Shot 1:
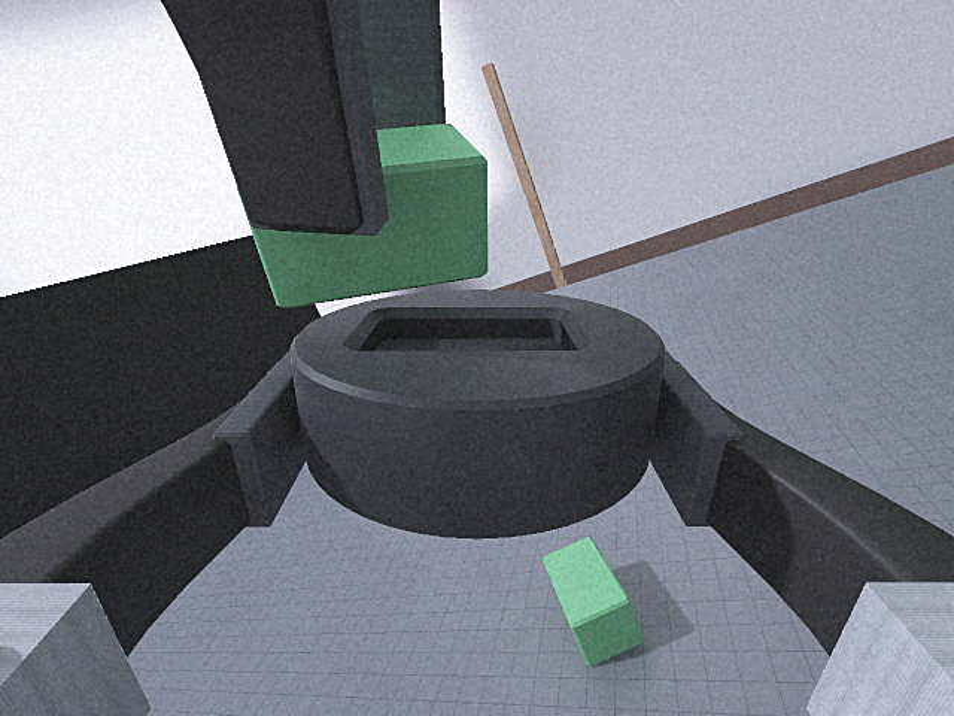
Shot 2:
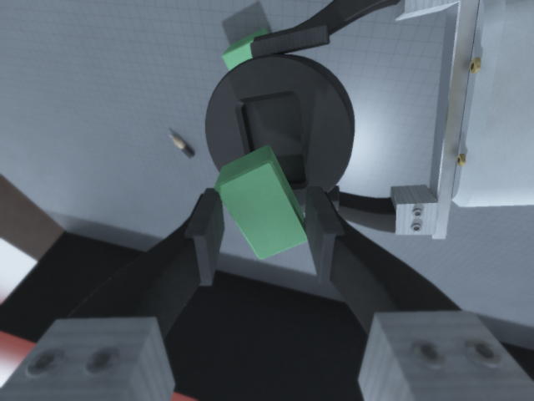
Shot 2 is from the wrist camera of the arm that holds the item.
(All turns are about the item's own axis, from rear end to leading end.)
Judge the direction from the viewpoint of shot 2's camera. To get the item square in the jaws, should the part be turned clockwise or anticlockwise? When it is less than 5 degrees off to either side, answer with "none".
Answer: Clockwise
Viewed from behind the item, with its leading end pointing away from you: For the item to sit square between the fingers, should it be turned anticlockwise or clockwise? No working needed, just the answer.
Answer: Clockwise
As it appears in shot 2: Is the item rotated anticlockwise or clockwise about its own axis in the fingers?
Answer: Anticlockwise
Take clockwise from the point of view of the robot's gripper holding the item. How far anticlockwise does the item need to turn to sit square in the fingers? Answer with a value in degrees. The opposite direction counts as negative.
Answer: -26
